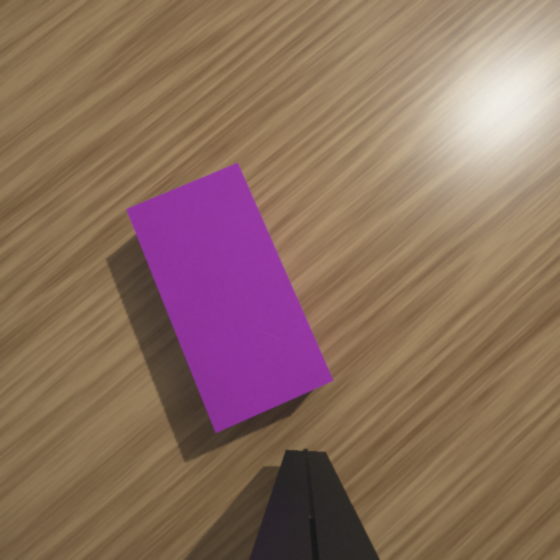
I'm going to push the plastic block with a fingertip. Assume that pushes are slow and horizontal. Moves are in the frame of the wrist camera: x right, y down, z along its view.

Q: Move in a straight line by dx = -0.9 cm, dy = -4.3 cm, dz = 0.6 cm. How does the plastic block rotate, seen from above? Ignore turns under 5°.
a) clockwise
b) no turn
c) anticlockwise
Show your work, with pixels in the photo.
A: The push goes from (304, 469) to (280, 346).
In the photo, it goes mostly up.
The center of mass is at (231, 295).
The push's line passes right of the center of mass.
Pushing up, right of the center of mass, turns it counterclockwise.
Answer: c

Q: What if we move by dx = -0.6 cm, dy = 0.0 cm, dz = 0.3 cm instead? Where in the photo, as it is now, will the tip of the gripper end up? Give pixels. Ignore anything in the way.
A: (288, 465)

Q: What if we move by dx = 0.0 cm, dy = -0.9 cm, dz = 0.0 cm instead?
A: (304, 445)
